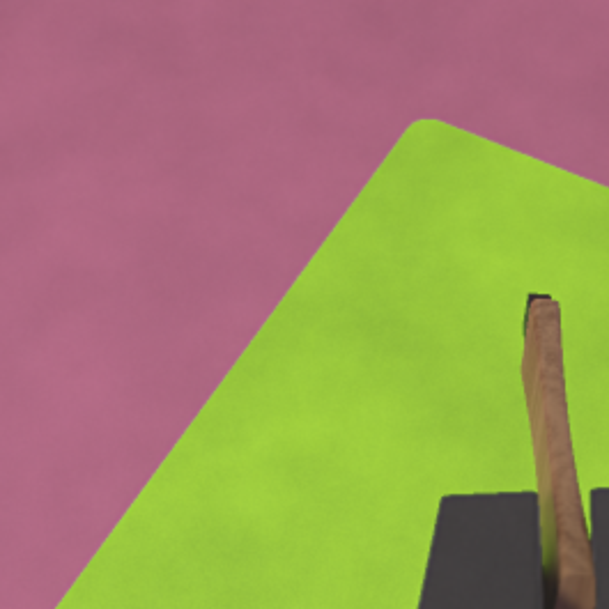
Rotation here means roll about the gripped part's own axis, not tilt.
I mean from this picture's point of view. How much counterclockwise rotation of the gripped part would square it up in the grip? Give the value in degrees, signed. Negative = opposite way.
11

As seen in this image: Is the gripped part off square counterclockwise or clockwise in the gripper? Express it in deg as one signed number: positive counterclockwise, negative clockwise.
-11

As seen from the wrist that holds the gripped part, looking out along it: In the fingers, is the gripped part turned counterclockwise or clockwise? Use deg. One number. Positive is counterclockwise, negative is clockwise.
-11
